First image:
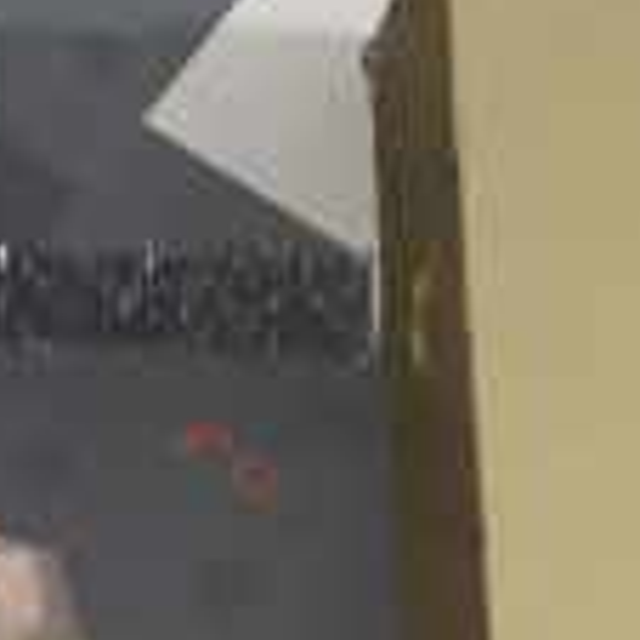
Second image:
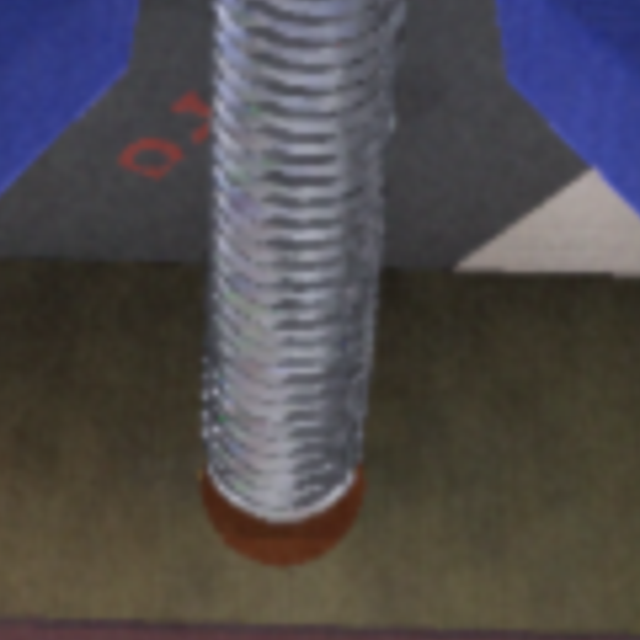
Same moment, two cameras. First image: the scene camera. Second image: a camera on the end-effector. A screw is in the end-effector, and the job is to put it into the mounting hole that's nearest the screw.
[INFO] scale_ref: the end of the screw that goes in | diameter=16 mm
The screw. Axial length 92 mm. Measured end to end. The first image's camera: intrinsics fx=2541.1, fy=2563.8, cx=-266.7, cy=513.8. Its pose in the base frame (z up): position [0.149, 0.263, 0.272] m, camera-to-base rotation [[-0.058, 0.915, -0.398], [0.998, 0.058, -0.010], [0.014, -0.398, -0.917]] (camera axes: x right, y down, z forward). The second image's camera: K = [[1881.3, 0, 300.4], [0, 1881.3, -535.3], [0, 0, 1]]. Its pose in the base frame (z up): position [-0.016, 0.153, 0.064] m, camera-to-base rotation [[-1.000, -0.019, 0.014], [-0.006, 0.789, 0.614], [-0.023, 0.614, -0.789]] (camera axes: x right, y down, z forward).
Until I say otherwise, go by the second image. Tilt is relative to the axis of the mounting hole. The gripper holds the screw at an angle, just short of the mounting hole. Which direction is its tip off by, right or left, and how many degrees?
Left, 2 degrees
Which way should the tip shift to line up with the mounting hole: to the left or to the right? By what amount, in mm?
0 mm
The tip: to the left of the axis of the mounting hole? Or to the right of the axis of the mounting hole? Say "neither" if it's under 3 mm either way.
neither
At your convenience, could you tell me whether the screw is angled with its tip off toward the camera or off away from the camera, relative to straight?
Toward
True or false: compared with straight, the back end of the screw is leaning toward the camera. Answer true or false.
false
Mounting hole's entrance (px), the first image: (428, 309)
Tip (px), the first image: (375, 307)
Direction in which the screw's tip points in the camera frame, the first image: [0.99, 0.04, -0.13]
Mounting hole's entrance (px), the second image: (282, 478)
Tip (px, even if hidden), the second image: (282, 445)
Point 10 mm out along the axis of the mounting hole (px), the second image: (282, 431)
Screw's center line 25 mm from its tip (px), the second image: (291, 284)
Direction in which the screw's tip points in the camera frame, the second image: [-0.04, 0.85, 0.52]
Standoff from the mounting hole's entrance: 7 mm
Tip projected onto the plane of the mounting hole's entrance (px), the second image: (282, 477)
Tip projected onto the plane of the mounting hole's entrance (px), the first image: (428, 310)
